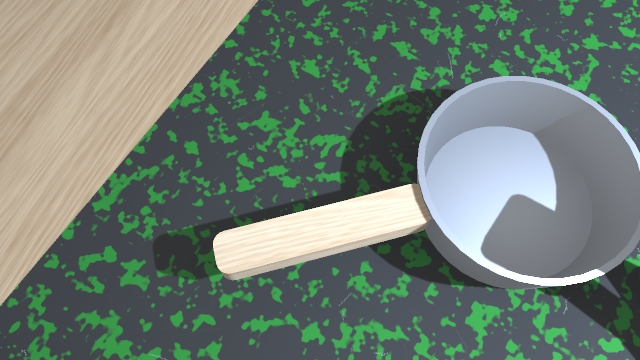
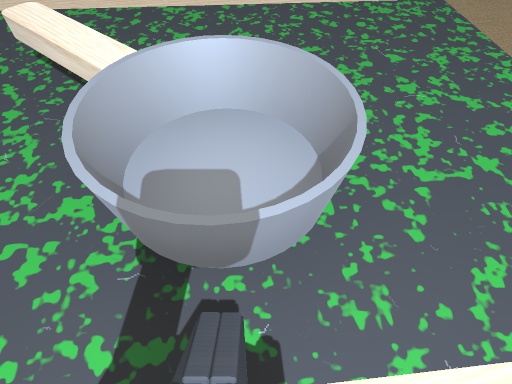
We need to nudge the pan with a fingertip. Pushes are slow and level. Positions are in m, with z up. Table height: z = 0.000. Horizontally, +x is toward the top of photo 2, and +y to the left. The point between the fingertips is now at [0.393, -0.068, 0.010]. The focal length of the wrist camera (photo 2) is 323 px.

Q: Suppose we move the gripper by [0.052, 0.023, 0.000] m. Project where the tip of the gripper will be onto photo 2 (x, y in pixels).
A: [176, 204]

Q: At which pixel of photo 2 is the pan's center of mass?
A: [208, 142]

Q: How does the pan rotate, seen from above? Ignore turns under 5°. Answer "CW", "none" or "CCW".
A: CW
